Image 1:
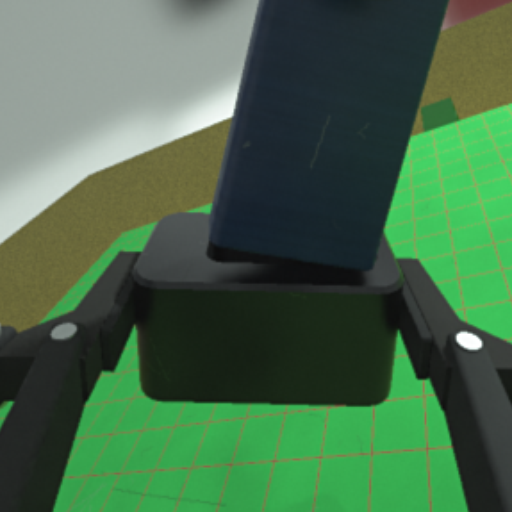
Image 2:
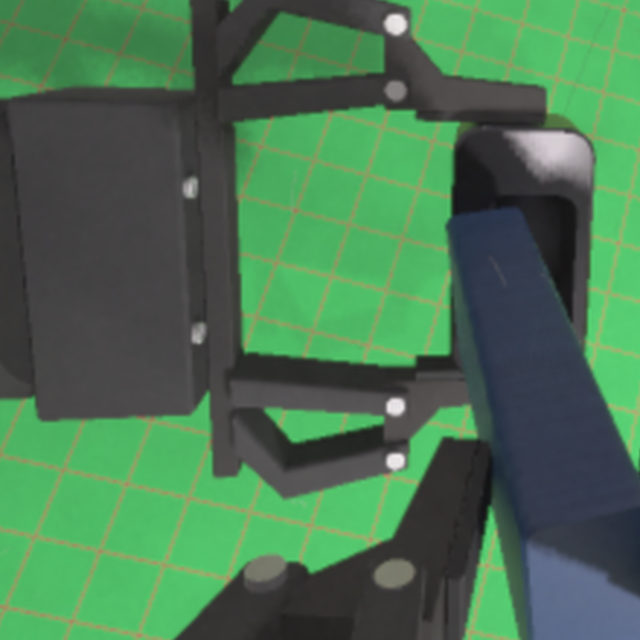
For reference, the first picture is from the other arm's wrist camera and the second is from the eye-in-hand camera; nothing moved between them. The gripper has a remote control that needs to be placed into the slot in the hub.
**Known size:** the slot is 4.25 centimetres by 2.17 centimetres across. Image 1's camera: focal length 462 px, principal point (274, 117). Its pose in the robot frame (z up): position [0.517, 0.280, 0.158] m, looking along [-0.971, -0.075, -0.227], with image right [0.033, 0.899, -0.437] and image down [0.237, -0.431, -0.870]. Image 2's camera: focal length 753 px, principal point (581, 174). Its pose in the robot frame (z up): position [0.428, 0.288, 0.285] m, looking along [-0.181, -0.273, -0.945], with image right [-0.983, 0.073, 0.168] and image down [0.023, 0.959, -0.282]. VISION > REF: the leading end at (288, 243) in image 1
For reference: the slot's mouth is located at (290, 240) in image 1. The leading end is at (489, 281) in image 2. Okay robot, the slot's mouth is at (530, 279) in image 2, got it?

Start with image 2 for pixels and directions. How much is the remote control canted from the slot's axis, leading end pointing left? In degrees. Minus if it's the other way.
6

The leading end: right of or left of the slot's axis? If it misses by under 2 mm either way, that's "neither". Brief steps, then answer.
Leading end at (489, 281), slot at (530, 279)
Gap along the axis ≈ 5.3 mm
Pushed straight in, it lands at (488, 274)
Its miss has a component of 41.0 px left
Scale that way ≈ 4.11 px/mm
Offset = 41.0 / 4.11 = 10.0 mm
=> Left

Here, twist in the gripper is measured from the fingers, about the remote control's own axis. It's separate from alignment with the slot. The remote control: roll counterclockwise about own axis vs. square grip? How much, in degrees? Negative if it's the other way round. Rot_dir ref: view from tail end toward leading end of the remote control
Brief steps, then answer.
Across its leading end, its midline runs from (455, 287) to (522, 276)
Square in the fingers, that would run from (454, 285) to (522, 278)
So it's rolled about 4° counterclockwise
=> 4

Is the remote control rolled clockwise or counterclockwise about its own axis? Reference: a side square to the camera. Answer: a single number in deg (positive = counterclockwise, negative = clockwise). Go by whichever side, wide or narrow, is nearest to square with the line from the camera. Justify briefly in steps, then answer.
Across its leading end, its midline runs from (455, 287) to (522, 276)
Square to the camera, that would run from (456, 292) to (521, 271)
So it's rolled about 10° clockwise
=> -10

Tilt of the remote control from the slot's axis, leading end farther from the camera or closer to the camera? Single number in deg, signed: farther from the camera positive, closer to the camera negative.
-13

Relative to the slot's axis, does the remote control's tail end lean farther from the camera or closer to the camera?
Farther

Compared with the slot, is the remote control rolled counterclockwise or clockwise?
Counterclockwise

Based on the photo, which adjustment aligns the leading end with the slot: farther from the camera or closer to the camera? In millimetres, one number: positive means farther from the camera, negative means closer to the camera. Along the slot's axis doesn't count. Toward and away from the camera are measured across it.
2.8

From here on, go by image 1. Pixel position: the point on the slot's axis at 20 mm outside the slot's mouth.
(293, 169)

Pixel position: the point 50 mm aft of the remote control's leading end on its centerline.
(341, 35)

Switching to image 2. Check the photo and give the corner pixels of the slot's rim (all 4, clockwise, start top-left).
(488, 194), (578, 195), (570, 359), (484, 360)

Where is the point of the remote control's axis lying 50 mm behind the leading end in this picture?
(533, 426)

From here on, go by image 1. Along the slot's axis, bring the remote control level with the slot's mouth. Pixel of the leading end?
(287, 263)

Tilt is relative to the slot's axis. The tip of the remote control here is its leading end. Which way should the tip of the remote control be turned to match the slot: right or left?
Right

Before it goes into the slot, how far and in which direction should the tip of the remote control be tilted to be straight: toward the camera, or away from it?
9° away from the camera

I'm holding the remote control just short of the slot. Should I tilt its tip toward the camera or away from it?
Away from the camera.
